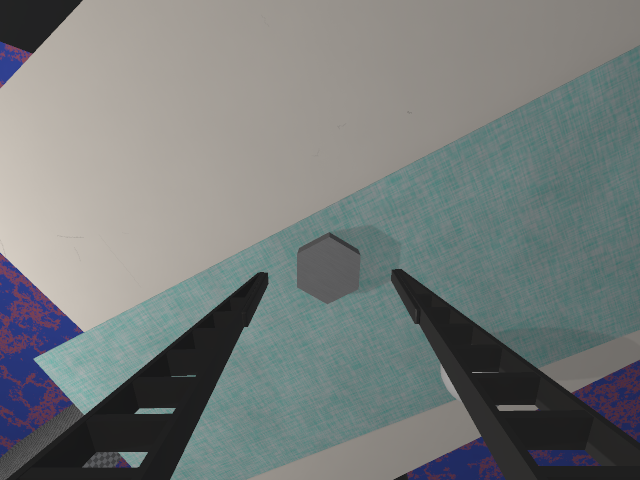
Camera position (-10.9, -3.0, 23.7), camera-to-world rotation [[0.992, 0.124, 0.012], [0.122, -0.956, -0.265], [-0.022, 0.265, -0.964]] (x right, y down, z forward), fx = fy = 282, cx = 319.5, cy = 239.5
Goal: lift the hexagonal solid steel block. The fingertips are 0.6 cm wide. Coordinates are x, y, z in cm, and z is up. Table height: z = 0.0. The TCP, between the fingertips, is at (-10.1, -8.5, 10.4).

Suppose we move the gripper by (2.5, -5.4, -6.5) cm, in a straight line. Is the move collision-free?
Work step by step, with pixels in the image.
Path of the gripper's tip: (329, 276) to (351, 310)
Height above the table: 10.4 cm to 3.9 cm
Nothing is in the way.
Answer: Yes.

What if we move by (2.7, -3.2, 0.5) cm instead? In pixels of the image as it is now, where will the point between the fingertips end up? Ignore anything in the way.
(371, 343)

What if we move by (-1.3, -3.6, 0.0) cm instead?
(296, 335)
